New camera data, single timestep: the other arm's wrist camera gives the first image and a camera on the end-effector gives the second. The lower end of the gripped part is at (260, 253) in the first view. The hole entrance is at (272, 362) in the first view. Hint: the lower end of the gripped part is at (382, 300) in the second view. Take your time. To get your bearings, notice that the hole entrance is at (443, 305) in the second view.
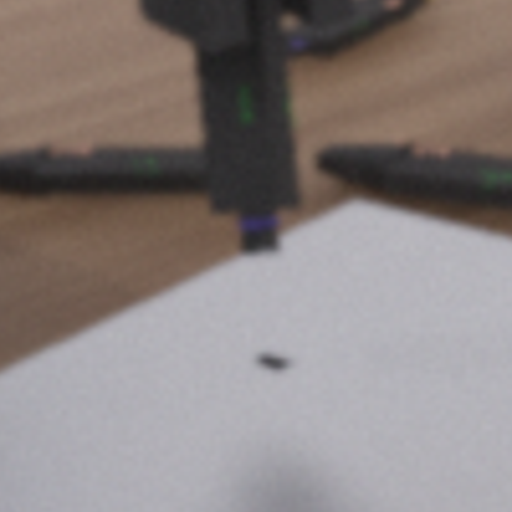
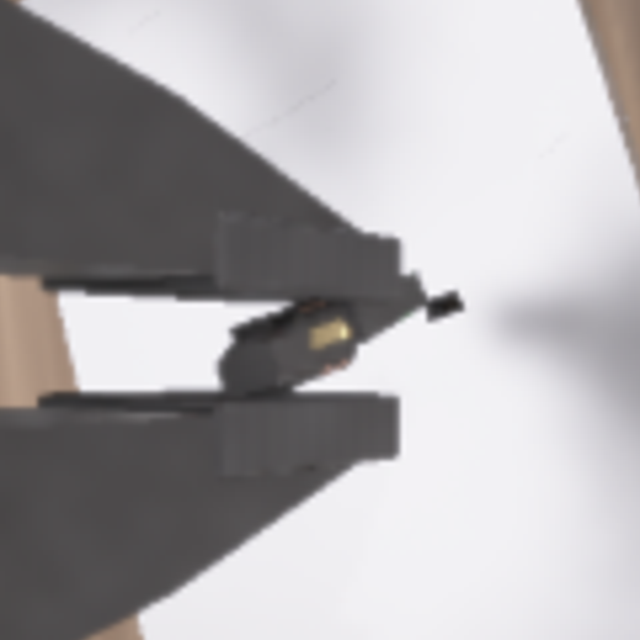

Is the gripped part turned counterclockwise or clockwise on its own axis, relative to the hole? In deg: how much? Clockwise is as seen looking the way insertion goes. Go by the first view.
Can't tell exactly from this view: somewhere between 19 degrees clockwise and 14 degrees counterclockwise. A closer look or another angle would help.
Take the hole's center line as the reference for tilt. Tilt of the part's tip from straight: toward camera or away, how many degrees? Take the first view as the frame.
Toward, 19°
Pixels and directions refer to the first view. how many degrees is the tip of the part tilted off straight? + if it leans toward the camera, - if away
+19°
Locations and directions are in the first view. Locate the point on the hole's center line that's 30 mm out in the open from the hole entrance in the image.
(246, 125)
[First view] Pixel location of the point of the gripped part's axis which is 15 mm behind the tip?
(247, 125)
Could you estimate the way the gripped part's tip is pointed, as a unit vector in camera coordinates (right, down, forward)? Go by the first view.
[0.09, 0.99, 0.10]
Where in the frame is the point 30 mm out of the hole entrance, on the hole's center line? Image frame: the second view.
(303, 294)
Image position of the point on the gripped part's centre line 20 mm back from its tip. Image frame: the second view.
(338, 323)
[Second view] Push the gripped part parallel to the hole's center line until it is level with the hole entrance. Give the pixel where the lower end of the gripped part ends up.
(443, 305)
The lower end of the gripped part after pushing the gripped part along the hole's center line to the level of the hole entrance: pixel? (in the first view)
(272, 362)
